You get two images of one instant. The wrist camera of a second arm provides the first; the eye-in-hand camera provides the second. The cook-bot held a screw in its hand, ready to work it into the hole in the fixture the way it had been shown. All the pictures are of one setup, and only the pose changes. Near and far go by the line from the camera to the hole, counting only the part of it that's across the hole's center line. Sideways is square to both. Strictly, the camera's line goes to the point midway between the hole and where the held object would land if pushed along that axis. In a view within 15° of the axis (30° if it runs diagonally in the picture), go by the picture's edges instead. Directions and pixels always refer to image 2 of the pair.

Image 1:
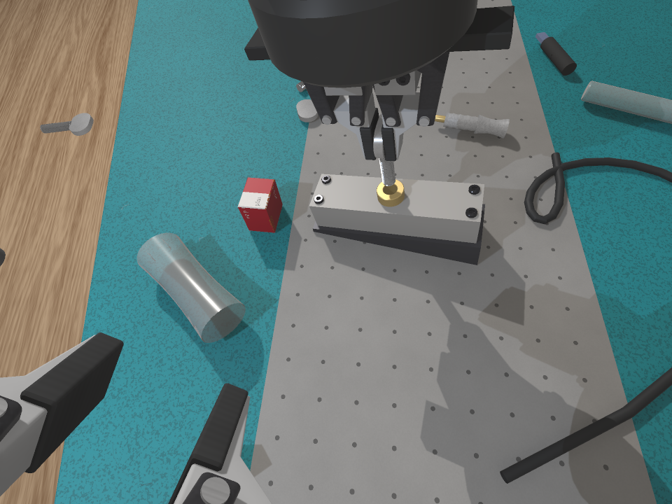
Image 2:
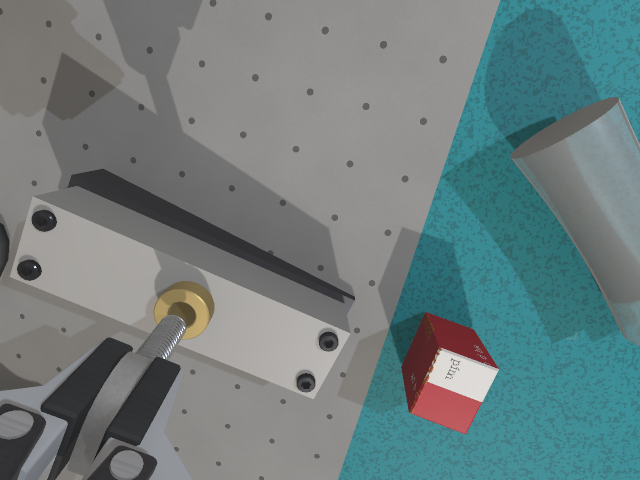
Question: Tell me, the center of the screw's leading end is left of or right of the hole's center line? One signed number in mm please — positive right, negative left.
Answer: 0

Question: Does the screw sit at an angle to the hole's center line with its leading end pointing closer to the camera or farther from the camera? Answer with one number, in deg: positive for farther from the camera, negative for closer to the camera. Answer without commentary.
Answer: 0.0

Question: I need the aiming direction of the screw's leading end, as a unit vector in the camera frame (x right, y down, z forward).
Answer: [-0.01, -0.27, 0.96]

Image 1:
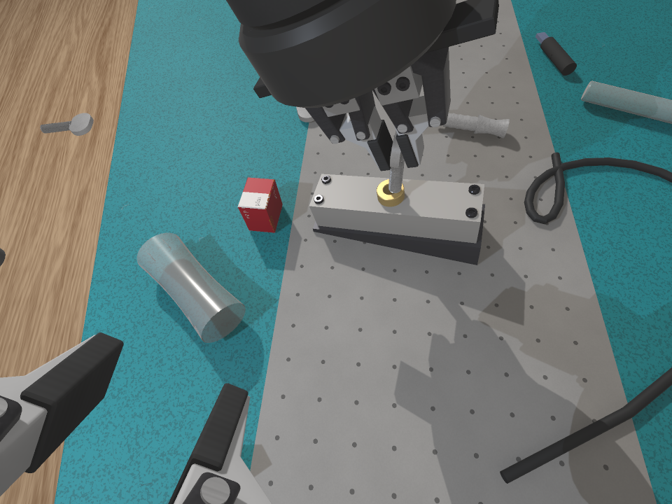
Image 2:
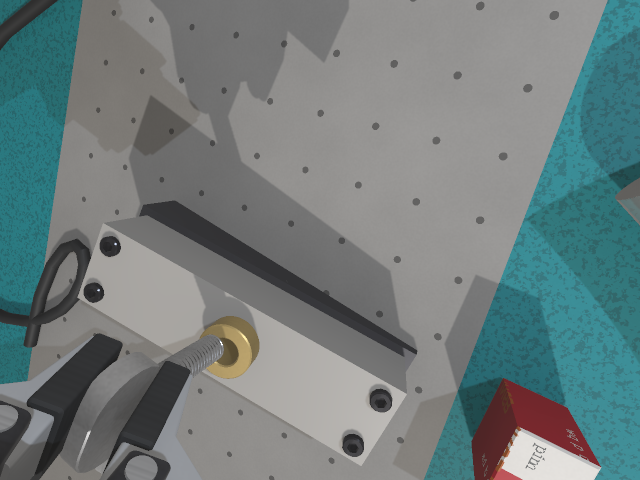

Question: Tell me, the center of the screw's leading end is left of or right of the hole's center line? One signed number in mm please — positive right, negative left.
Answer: -3

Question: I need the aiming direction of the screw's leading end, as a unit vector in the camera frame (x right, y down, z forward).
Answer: [0.32, -0.09, 0.94]

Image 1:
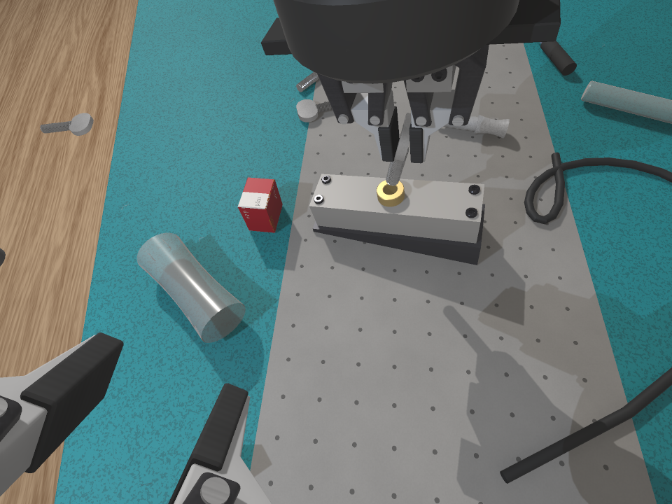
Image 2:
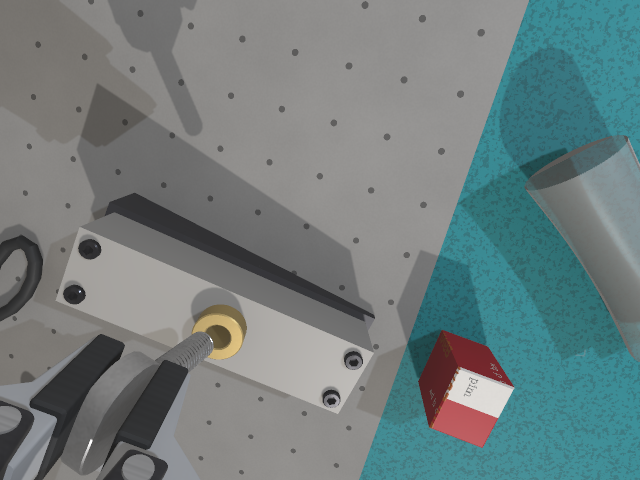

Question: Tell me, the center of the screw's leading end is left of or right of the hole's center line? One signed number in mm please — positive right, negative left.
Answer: -3

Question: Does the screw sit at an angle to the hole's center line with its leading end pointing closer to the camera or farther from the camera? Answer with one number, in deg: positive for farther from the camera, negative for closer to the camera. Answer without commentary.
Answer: 1.9

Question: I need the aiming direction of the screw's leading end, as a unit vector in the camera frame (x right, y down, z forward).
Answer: [0.22, -0.11, 0.97]
